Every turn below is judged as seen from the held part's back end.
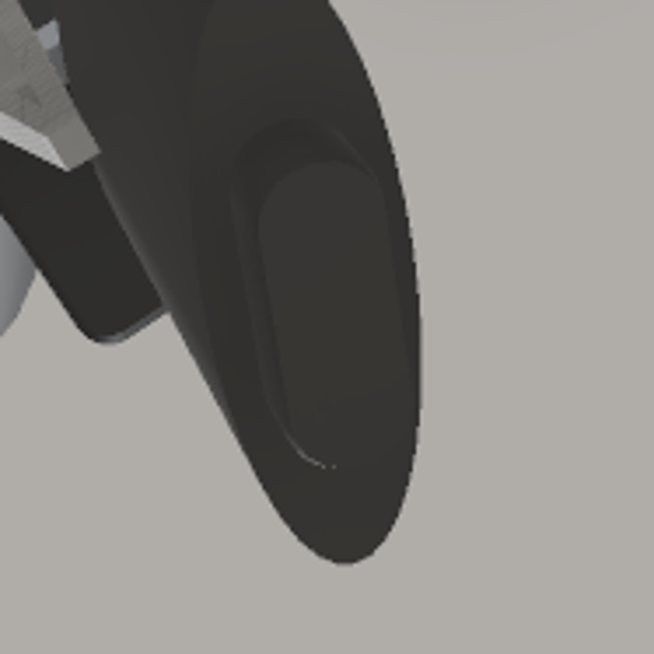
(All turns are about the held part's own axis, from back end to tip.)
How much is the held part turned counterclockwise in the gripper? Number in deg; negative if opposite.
19
